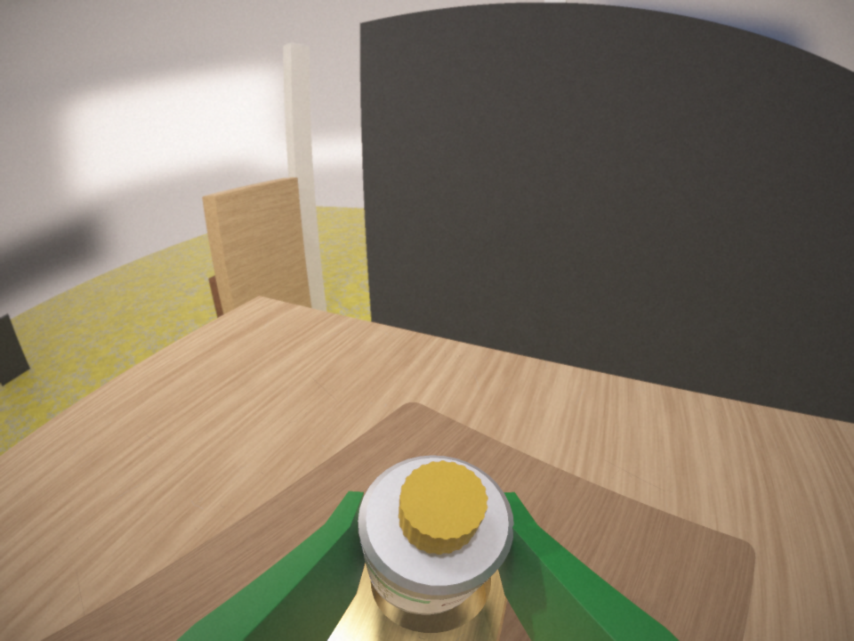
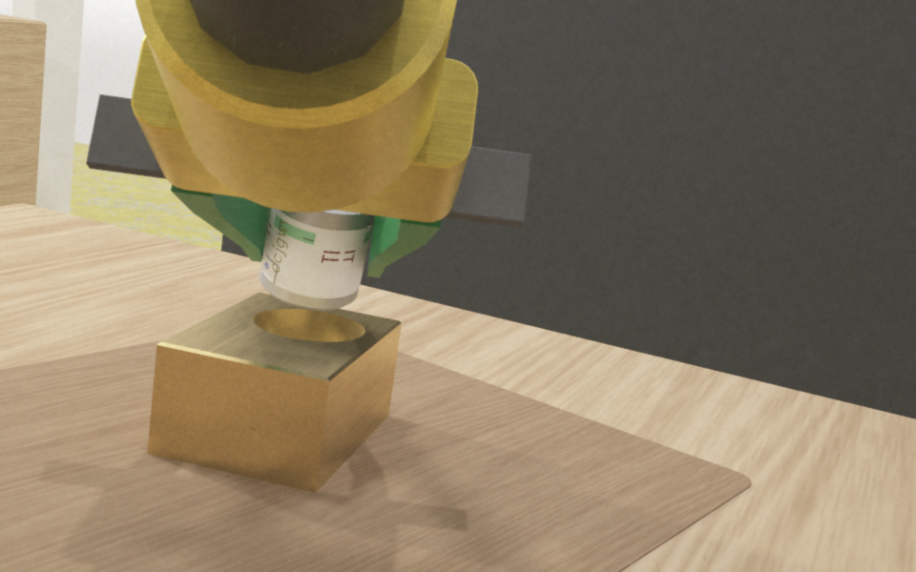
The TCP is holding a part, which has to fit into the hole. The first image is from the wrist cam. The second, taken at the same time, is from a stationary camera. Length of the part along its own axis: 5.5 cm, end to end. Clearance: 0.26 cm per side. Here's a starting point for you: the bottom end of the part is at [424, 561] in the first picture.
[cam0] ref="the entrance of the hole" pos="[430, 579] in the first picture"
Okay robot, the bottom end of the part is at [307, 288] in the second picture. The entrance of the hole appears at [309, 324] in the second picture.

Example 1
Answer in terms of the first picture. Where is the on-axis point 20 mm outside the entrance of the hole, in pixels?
[431, 555]
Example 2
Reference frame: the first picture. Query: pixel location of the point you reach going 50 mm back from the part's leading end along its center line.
[441, 507]
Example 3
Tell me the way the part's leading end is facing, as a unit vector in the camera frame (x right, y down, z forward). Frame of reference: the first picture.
[-0.08, 0.77, 0.63]
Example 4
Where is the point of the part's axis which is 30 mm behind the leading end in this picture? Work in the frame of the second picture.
[322, 219]
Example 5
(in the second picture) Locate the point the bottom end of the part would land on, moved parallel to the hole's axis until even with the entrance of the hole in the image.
[303, 323]
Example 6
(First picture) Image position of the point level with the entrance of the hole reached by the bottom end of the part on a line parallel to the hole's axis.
[424, 578]
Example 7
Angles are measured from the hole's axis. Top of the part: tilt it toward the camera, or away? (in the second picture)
Away
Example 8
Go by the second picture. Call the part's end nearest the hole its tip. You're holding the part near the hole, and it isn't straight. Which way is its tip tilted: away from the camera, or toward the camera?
away
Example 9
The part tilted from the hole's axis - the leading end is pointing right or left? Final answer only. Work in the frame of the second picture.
left
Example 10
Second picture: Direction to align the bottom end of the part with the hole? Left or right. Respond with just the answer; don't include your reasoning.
right
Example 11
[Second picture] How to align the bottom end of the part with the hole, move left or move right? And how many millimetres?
right, 2.2 mm
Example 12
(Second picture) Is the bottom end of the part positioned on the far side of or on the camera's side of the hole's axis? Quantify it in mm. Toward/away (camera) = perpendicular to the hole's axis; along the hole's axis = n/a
far side, 0.5 mm
